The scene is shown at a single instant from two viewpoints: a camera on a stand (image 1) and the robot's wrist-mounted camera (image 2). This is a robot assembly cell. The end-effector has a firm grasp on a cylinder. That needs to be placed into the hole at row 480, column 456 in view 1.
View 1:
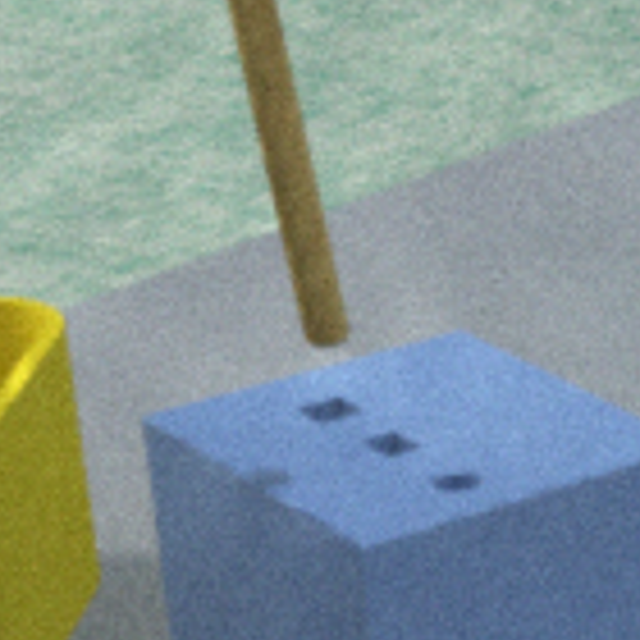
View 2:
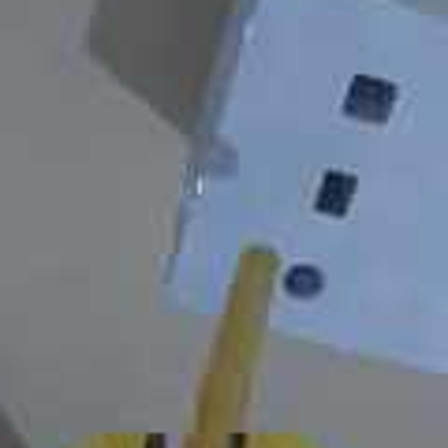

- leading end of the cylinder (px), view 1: [329, 342]
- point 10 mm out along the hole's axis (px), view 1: [449, 399]
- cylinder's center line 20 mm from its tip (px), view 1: [291, 175]
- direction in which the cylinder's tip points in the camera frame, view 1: [0.11, 0.87, 0.47]
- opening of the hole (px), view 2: [303, 282]
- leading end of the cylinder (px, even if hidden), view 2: [260, 260]
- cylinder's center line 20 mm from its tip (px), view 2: [240, 335]
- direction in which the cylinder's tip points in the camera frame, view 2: [0.08, -0.36, 0.93]
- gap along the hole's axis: 16.2 mm
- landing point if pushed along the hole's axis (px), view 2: [263, 201]
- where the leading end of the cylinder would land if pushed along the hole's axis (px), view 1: [342, 473]
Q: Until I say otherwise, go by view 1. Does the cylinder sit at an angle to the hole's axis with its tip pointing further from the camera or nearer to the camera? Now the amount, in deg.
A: 0°
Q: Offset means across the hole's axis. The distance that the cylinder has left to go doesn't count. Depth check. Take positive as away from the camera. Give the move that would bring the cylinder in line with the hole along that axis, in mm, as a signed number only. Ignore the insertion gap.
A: -4.6
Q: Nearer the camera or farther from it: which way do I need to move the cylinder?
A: Nearer the camera.
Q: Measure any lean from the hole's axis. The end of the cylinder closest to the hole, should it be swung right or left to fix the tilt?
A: It should be swung left.
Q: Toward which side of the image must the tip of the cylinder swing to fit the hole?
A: Left
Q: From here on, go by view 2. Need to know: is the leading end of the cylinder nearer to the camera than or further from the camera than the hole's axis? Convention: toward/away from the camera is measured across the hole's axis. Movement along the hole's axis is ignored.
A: nearer
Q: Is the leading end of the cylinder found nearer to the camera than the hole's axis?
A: yes
